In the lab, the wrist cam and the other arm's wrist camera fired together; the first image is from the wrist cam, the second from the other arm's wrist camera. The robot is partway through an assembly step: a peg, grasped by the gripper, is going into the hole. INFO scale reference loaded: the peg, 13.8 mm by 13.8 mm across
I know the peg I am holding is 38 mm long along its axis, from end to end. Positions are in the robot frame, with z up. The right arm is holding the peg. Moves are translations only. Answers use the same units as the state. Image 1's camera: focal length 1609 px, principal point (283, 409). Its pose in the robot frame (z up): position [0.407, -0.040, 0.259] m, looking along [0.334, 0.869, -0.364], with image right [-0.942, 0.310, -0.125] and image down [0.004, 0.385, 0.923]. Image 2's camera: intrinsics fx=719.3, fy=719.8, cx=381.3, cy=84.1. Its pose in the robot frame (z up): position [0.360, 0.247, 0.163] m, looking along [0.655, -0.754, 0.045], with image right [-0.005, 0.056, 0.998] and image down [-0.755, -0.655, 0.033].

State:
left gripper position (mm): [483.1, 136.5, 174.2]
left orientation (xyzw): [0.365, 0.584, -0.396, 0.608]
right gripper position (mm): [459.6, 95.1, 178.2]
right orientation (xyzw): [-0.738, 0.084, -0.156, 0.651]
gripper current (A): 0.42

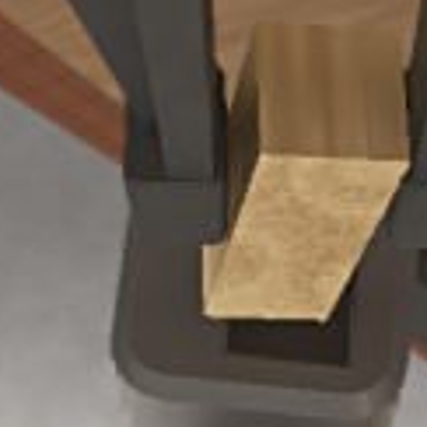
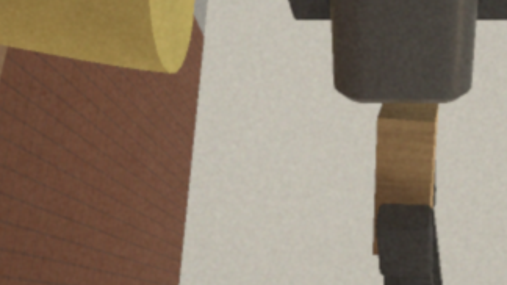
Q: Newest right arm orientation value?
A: [-0.738, 0.084, -0.156, 0.651]
